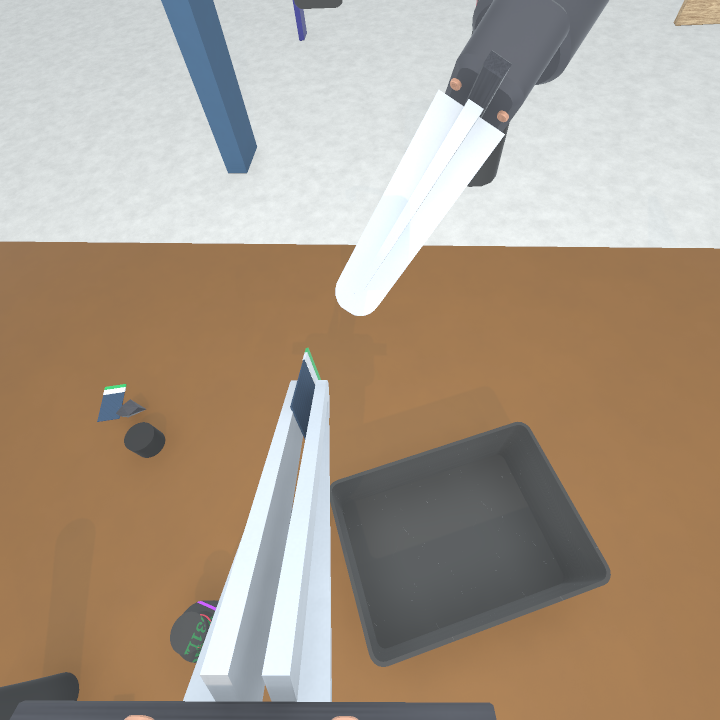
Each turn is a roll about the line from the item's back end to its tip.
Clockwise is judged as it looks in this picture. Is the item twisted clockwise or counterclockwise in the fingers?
Counterclockwise
